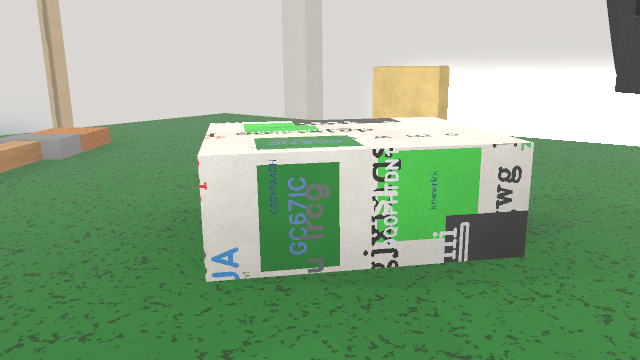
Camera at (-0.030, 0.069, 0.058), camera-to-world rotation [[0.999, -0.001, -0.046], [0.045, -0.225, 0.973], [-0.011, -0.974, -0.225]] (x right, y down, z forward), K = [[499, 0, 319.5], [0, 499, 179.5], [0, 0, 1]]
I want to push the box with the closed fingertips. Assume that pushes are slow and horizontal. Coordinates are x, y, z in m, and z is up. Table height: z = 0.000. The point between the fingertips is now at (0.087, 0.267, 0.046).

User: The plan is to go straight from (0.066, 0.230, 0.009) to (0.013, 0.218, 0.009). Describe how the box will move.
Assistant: It slides, and turns clockwise by about 10° (seen from above).
